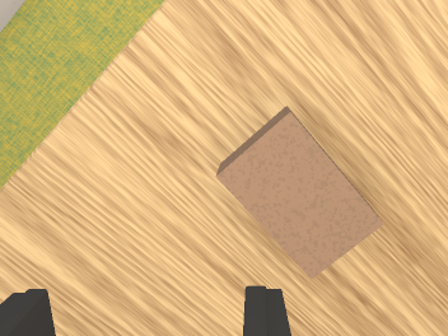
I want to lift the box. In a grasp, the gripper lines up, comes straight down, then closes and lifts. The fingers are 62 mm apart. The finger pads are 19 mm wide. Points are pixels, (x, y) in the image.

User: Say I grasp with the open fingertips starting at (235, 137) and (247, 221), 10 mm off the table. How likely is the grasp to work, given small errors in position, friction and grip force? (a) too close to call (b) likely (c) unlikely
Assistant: c
